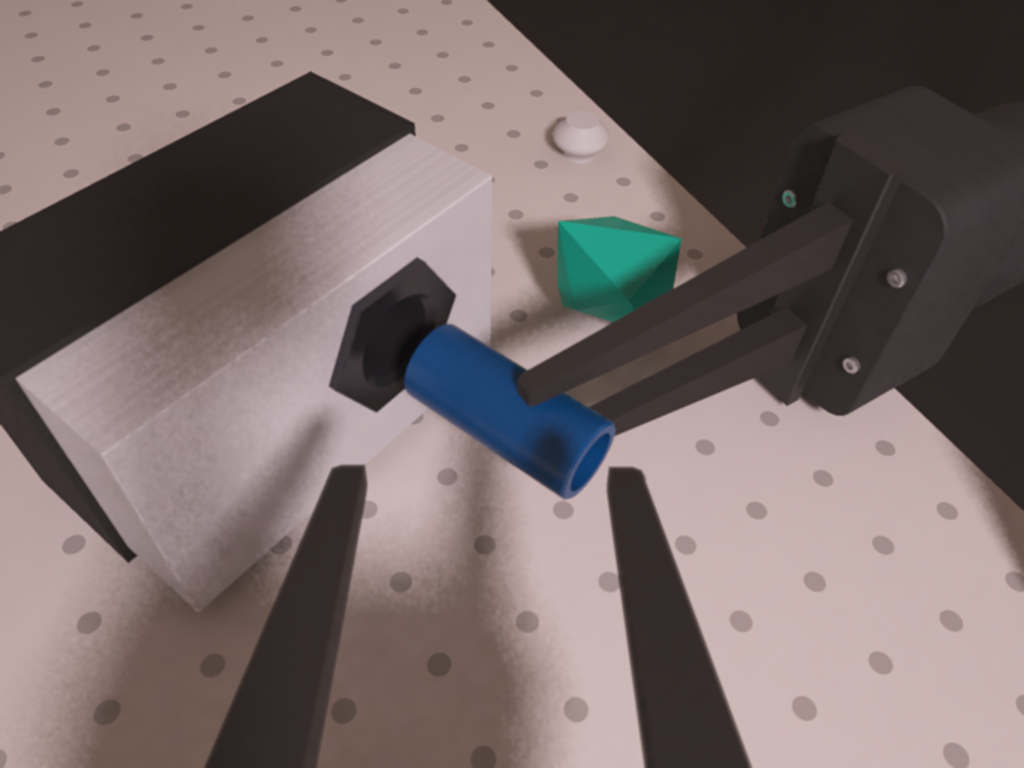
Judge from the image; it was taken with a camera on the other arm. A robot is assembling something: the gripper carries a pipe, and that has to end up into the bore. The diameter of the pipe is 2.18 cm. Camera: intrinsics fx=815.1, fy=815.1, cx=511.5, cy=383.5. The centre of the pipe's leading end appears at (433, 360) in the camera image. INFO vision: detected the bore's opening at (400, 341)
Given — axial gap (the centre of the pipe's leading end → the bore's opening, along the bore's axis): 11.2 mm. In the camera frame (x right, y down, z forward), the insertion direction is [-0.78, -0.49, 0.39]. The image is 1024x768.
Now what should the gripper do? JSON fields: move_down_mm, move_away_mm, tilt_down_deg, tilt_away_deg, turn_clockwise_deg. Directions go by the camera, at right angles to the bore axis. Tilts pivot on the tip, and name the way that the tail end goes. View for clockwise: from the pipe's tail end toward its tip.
{"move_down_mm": 0.3, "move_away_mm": -0.5, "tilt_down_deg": 0, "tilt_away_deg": 0, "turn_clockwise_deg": 0}

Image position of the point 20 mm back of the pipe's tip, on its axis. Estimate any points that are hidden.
(493, 399)

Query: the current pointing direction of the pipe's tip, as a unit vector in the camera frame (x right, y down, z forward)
[-0.78, -0.49, 0.38]

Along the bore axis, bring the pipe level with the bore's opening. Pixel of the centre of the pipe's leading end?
(402, 340)

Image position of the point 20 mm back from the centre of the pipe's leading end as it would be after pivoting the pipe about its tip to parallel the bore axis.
(493, 399)
